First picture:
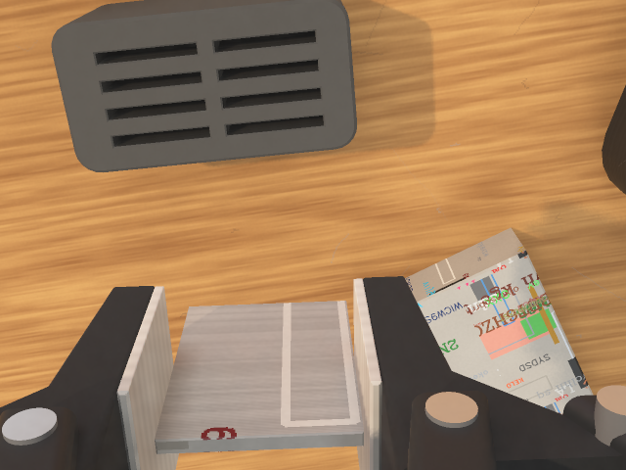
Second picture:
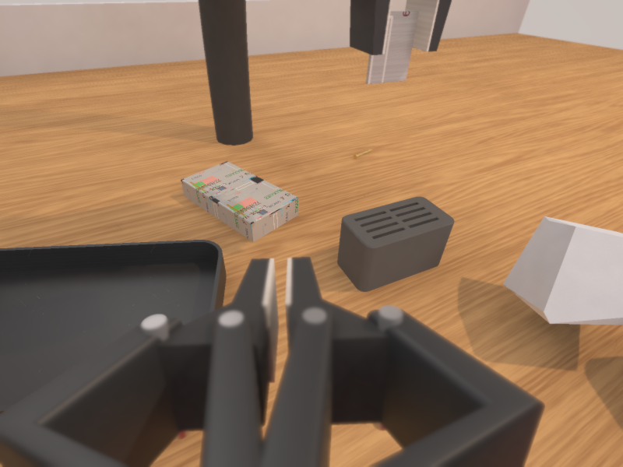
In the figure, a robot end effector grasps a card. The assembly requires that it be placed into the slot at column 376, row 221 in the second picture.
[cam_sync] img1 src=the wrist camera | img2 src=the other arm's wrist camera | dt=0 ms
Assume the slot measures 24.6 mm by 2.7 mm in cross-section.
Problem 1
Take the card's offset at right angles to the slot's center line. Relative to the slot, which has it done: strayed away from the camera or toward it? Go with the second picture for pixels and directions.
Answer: away
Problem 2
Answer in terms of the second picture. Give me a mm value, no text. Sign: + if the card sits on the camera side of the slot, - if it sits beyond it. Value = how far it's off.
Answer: -10
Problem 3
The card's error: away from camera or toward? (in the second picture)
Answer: Away from the camera.
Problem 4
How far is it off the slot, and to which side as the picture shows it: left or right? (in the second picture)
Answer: 8 mm to the left
